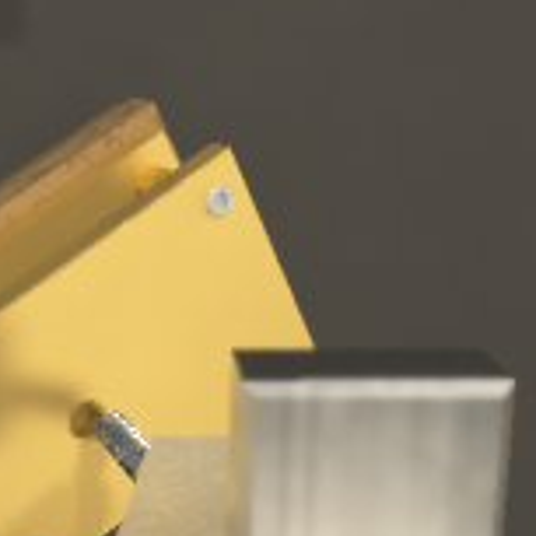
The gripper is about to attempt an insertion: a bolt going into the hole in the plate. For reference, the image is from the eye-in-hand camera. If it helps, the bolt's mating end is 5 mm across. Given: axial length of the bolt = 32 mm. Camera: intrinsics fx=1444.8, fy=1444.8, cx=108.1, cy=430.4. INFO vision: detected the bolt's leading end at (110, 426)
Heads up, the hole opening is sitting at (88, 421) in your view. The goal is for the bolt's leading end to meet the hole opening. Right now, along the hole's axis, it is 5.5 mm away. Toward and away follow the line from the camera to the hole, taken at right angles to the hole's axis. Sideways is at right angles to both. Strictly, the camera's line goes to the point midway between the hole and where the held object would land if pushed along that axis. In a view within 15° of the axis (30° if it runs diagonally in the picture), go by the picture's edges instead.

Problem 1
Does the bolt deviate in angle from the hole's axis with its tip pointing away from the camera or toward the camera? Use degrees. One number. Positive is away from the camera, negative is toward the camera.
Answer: 4
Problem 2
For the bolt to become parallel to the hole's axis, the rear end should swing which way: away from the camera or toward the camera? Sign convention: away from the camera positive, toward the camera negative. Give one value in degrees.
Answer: 4
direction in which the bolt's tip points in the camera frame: [-0.34, -0.41, 0.85]
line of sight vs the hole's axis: 34°
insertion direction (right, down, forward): [-0.49, -0.29, 0.82]
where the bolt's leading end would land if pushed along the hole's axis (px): (92, 415)
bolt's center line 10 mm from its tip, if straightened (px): (146, 447)
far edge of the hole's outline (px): (101, 429)
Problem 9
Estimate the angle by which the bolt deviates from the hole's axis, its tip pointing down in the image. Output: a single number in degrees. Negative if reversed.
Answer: -10
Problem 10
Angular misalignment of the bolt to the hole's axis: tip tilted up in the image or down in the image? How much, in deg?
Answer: up, 10°
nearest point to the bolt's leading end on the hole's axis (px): (106, 432)
